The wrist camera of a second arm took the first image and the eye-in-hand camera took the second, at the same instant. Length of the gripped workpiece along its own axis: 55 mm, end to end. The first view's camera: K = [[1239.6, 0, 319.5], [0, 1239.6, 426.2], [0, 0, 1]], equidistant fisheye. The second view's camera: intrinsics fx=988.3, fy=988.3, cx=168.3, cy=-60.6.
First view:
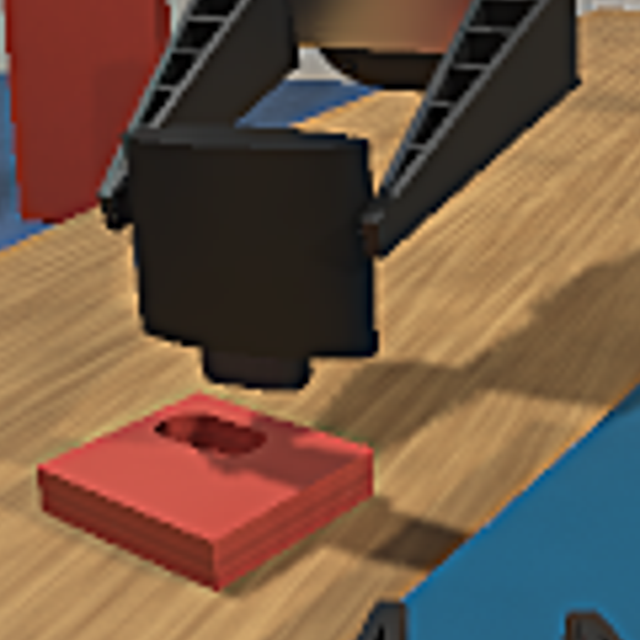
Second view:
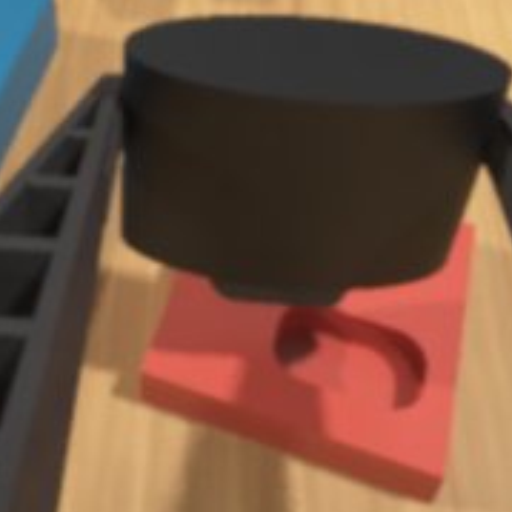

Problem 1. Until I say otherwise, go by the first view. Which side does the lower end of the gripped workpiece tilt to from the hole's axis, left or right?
right
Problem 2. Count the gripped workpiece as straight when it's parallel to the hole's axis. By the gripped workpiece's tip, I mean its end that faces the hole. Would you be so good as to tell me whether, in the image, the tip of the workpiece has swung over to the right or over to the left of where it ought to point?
It has swung 2° over to the right.
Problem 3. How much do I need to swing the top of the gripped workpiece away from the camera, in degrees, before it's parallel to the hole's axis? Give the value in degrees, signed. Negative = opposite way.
+2
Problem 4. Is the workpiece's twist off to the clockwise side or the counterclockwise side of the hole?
counterclockwise
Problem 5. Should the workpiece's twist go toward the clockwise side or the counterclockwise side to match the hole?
clockwise
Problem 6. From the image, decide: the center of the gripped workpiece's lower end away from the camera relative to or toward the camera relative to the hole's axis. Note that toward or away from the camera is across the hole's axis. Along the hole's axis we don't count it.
toward
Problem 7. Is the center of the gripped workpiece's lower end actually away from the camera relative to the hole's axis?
no
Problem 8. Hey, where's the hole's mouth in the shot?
[210, 433]
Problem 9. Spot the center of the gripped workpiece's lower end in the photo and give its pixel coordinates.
[257, 377]
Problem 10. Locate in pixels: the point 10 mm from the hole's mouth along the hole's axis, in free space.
[207, 394]
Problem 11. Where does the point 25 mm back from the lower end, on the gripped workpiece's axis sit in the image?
[249, 272]
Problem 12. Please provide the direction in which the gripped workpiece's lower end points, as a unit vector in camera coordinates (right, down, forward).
[0.05, 0.89, 0.45]
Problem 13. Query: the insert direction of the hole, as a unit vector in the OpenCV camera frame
[0.02, 0.91, 0.42]
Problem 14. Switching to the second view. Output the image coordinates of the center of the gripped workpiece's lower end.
[277, 275]
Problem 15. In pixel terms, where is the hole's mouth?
[349, 353]
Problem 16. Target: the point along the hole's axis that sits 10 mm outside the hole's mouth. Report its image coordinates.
[357, 326]
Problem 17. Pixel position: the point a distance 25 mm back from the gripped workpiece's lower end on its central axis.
[293, 187]
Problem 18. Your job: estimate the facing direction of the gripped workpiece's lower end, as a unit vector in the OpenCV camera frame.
[-0.04, 0.79, 0.61]
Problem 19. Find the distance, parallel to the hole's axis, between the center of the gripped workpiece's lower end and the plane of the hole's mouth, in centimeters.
1.8 cm
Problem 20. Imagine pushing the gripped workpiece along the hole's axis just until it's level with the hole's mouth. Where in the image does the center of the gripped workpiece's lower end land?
[268, 326]
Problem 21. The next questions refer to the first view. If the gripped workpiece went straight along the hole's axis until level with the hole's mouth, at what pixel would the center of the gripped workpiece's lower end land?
[260, 451]
